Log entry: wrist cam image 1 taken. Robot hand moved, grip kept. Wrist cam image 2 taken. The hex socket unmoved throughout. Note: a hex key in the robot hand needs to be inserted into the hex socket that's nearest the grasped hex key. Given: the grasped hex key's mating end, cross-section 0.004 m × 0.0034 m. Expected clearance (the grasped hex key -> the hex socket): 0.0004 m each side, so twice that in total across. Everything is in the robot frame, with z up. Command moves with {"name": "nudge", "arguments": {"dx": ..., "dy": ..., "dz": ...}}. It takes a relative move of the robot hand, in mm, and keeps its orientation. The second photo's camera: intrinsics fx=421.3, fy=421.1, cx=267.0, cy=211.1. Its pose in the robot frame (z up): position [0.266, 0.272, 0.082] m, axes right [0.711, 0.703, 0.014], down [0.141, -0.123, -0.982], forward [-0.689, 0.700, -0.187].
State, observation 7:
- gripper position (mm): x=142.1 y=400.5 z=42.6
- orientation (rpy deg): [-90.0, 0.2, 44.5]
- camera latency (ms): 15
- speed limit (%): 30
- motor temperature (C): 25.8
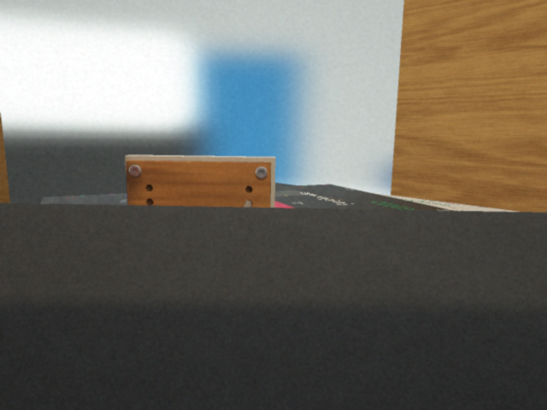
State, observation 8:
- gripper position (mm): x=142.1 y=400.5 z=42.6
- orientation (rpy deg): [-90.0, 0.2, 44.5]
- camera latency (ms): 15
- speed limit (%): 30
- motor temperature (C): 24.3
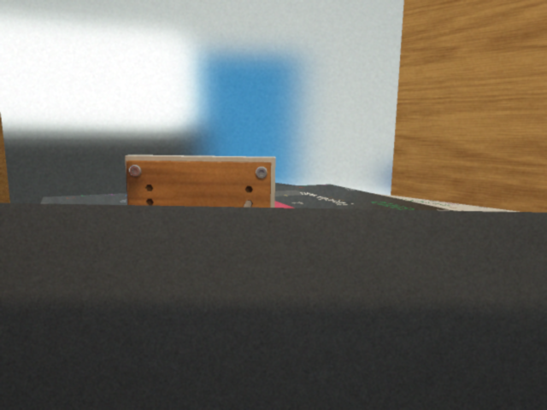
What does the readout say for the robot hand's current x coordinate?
142.1
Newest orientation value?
[-90.0, 0.2, 44.5]
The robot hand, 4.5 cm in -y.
{"name": "nudge", "arguments": {"dx": 0.0, "dy": -45.0, "dz": 0.0}}
